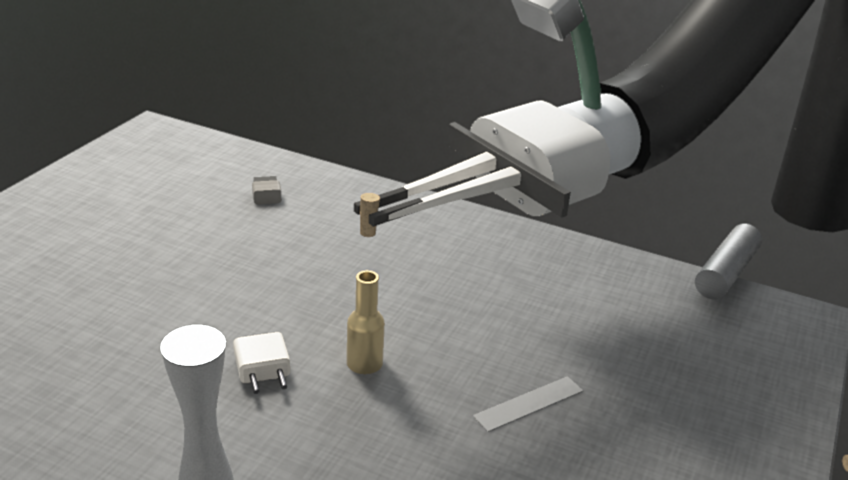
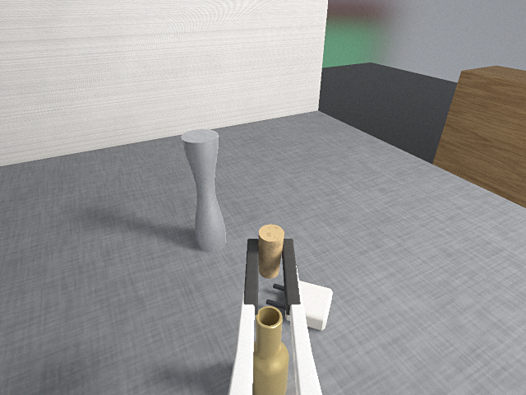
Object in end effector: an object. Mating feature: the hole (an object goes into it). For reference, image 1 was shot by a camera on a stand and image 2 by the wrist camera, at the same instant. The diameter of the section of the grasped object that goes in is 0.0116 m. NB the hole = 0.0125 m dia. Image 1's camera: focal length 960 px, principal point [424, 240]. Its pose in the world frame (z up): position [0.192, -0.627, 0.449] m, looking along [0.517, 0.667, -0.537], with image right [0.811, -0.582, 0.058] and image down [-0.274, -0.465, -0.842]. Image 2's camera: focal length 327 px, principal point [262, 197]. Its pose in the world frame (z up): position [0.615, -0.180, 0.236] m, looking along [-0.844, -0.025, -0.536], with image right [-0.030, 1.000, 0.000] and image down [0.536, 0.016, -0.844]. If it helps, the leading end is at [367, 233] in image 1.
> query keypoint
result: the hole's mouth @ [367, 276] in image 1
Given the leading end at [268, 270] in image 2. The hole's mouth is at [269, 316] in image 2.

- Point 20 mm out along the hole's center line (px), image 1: [368, 252]
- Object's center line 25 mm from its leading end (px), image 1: [370, 199]
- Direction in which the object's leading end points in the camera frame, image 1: [-0.08, 0.87, 0.48]
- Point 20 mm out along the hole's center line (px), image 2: [269, 292]
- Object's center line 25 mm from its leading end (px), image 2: [271, 235]
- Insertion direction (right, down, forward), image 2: [0.00, 0.84, 0.54]
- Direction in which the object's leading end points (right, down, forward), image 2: [-0.04, 0.81, 0.59]
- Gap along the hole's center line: 0.0355 m
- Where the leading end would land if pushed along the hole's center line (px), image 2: [268, 314]
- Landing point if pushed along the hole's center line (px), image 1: [366, 277]
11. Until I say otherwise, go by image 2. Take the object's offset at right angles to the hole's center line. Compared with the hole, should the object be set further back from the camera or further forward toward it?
Further forward
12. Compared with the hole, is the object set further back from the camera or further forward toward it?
Further back
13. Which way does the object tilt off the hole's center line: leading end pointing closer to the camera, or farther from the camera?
Farther
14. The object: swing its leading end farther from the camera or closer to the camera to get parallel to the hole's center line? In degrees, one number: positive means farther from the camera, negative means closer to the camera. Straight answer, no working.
-3.5
